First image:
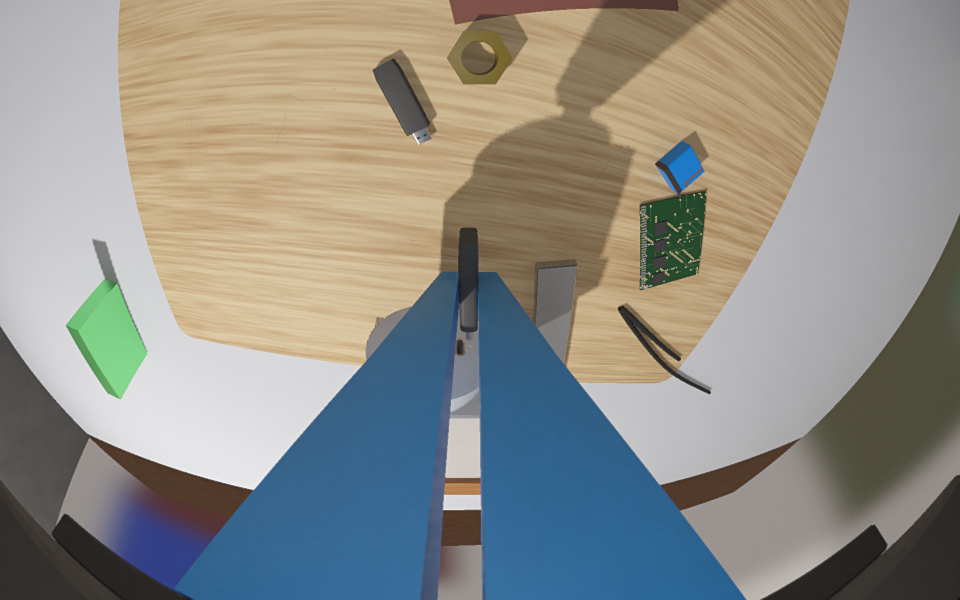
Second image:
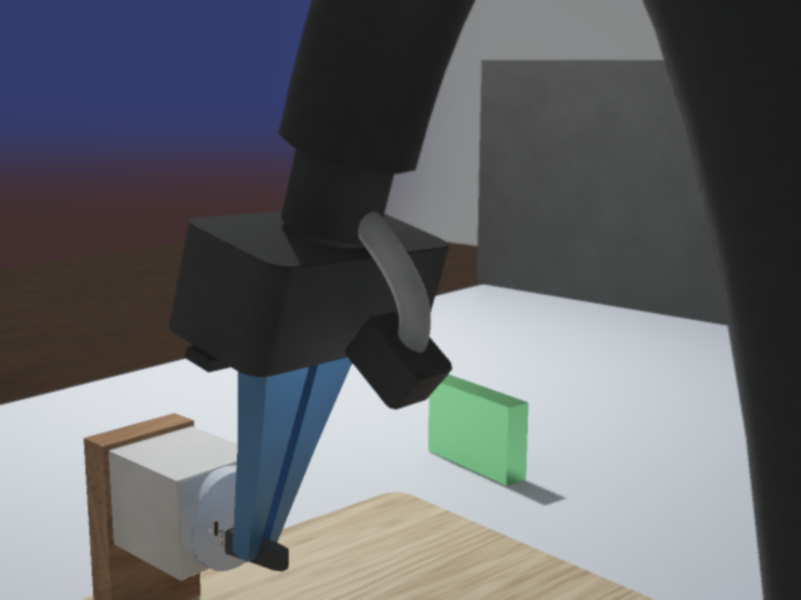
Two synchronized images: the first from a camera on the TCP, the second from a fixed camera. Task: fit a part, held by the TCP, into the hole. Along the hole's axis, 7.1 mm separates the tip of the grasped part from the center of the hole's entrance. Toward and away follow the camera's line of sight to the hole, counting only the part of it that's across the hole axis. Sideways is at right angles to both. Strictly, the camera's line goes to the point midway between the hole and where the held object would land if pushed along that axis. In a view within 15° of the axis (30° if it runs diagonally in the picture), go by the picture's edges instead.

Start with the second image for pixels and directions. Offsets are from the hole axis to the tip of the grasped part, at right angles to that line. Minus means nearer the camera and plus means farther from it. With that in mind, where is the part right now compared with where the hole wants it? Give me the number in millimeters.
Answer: -1.8 mm
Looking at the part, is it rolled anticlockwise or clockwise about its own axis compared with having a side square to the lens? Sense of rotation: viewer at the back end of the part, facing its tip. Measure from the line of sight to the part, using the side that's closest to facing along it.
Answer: anticlockwise
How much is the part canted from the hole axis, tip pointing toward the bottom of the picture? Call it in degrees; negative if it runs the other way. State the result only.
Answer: +5
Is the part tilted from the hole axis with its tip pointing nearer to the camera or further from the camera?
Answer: nearer
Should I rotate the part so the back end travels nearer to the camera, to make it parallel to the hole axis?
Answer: yes
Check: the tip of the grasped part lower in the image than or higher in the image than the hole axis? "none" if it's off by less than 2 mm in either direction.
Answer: lower
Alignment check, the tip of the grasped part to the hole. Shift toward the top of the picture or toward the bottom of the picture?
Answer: up
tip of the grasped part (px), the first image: [469, 333]
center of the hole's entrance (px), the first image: [460, 347]
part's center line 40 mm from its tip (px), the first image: [468, 250]
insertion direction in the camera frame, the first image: [-0.12, 0.78, 0.61]
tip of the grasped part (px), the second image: [219, 537]
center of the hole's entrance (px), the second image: [216, 528]
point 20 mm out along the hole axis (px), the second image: [240, 540]
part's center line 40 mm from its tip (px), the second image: [276, 556]
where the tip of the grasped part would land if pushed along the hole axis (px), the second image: [211, 533]
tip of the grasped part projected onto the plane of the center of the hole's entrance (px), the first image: [467, 345]
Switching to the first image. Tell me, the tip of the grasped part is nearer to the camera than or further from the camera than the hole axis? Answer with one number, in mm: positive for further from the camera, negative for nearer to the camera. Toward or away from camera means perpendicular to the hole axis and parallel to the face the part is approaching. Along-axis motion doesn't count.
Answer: +1.7
